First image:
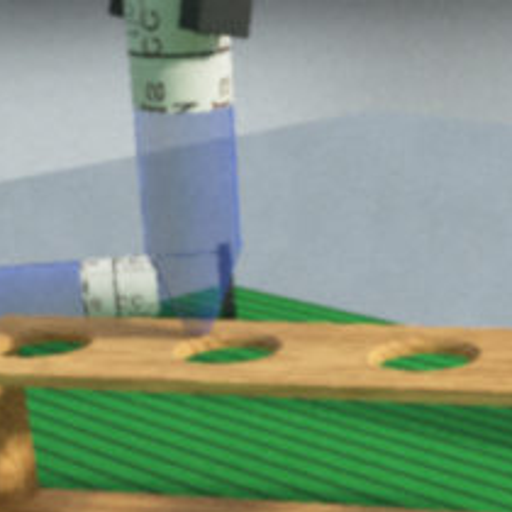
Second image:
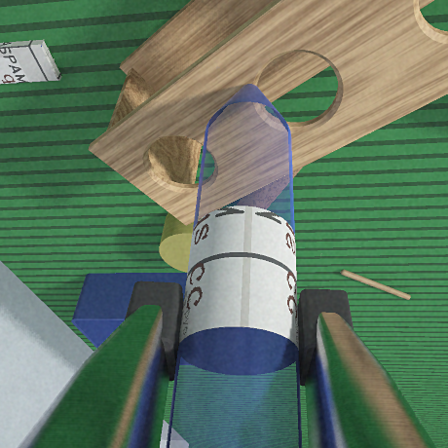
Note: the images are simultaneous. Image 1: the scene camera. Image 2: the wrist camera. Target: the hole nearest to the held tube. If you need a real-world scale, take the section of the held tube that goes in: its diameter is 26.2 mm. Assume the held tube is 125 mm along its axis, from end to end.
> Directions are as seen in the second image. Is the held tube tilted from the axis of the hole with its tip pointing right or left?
Left

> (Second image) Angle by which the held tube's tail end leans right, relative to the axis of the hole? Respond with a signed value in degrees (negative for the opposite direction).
2.1
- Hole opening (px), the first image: (227, 347)
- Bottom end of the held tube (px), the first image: (198, 332)
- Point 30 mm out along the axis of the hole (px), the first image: (218, 238)
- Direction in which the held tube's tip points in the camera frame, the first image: [0.02, 0.89, 0.45]
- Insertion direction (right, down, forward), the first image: [0.04, 0.90, 0.42]
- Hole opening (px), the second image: (297, 95)
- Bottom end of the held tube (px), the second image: (250, 92)
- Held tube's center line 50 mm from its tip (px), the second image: (245, 206)
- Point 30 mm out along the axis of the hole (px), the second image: (296, 157)
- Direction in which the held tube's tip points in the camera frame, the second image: [0.02, -0.85, 0.52]
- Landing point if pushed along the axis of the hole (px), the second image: (250, 90)
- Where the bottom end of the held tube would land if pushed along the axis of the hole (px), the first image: (199, 336)
